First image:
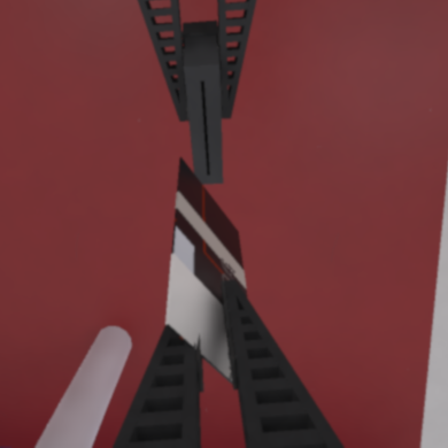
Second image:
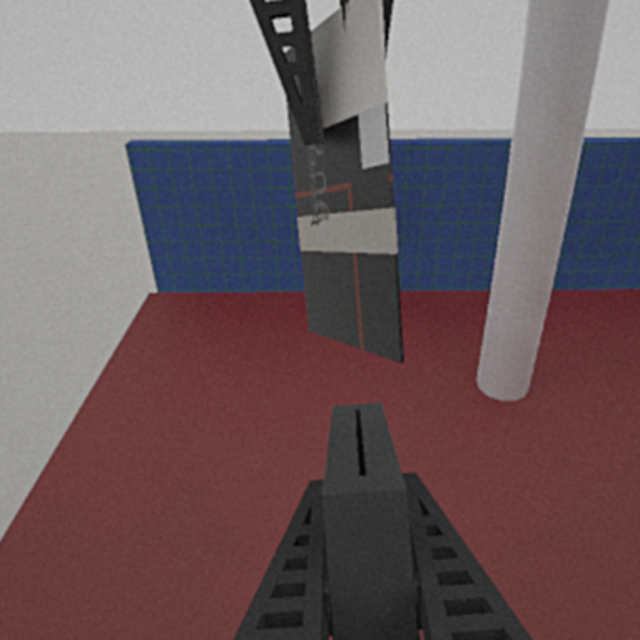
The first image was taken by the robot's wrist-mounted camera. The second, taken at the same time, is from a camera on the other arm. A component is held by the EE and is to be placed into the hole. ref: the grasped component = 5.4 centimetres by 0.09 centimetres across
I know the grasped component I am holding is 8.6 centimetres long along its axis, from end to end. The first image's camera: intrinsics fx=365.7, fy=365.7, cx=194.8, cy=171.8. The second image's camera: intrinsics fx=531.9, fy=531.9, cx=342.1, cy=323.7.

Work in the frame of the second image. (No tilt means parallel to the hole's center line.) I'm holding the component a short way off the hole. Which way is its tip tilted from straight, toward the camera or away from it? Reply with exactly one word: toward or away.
away
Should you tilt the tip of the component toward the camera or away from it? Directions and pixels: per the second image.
toward
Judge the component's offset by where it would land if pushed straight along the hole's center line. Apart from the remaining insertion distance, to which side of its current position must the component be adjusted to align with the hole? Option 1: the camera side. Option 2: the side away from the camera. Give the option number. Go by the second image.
1
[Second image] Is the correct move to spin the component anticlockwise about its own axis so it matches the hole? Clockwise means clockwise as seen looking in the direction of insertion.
no
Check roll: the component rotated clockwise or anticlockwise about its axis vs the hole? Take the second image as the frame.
anticlockwise
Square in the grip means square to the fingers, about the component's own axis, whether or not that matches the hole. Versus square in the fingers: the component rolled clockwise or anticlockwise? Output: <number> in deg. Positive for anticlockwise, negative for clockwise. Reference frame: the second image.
28
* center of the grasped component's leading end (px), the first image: x=211, y=196
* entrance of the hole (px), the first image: x=205, y=132
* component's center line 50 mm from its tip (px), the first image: x=214, y=276
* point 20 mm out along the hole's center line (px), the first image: x=206, y=157
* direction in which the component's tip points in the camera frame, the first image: [0.01, -0.54, 0.84]
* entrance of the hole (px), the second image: x=359, y=435
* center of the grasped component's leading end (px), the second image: x=349, y=345
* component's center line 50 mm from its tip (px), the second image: x=334, y=166
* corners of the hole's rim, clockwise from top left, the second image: x=354, y=409, x=360, y=409, x=366, y=474, x=358, y=475
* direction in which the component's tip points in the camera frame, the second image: [0.08, 0.98, 0.20]
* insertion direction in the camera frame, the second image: [0.08, 0.99, 0.08]
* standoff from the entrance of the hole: 20 mm
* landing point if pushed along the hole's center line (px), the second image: x=354, y=411
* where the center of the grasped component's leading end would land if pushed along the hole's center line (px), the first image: x=209, y=171
